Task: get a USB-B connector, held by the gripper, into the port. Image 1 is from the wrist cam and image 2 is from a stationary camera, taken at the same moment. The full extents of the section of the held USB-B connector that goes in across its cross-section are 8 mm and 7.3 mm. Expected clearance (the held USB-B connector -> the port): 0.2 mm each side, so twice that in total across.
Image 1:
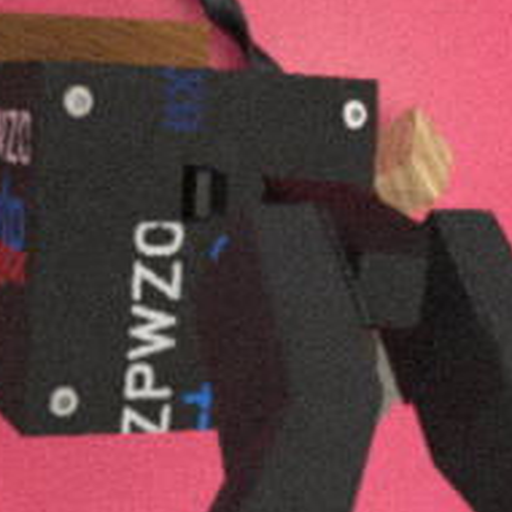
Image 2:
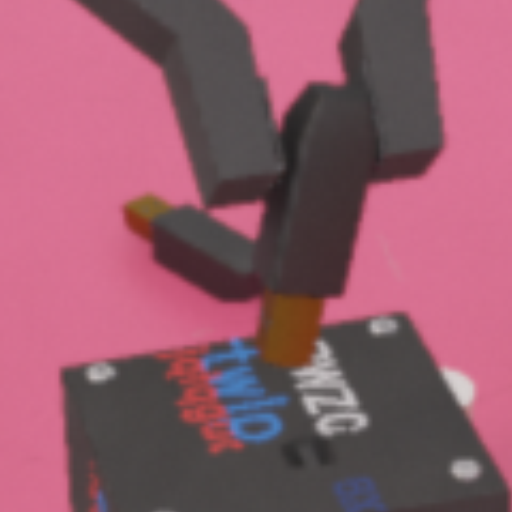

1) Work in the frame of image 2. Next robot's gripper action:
Tilt the USB-B connector's rear end 12.8° left and 9.2° to the near side, pivoting on its tip. Shift the USB-B connector 4 mm right and 1 mm to the far side. Then push it straight in.
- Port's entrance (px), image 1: (204, 194)
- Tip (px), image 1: (287, 207)
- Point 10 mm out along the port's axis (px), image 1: (236, 201)
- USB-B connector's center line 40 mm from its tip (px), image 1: (384, 285)
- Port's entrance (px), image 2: (308, 452)
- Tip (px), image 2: (280, 356)
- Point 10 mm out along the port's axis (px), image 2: (306, 396)
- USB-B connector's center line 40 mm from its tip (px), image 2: (335, 103)
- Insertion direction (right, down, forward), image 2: [0.01, 0.84, 0.54]
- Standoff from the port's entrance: 18 mm
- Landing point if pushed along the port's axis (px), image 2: (283, 457)
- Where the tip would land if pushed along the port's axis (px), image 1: (227, 194)
